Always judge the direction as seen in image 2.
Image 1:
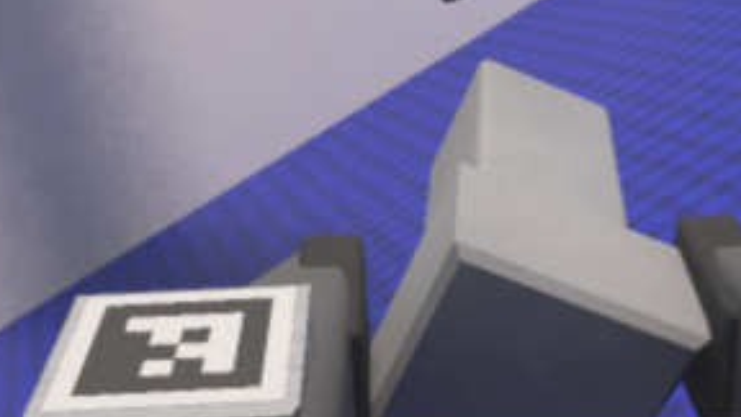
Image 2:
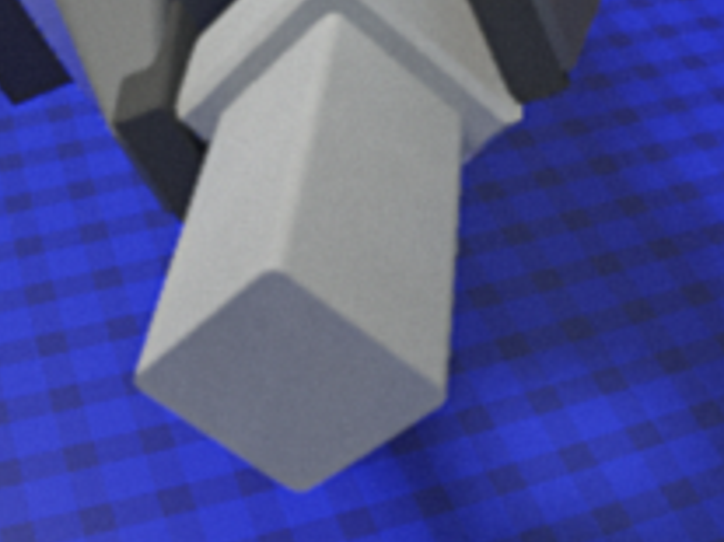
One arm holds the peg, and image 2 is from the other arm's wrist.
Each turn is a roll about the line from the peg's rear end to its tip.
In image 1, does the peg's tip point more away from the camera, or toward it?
away
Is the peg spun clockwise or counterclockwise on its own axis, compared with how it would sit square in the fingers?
counterclockwise
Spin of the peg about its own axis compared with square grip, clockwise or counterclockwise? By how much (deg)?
counterclockwise, 24.3°
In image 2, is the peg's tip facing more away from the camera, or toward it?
toward
